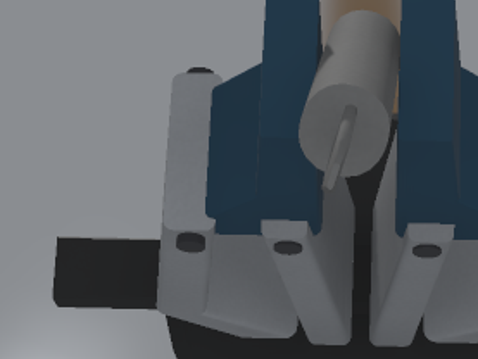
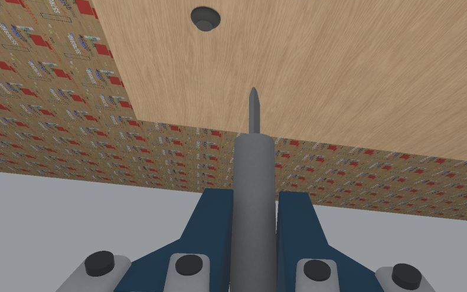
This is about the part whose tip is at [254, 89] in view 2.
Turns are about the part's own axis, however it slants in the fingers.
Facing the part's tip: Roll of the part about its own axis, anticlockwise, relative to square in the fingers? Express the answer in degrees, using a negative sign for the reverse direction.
-17
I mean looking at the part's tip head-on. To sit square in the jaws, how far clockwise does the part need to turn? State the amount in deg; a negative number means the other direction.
-17
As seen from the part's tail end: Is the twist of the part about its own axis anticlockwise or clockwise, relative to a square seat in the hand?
anticlockwise
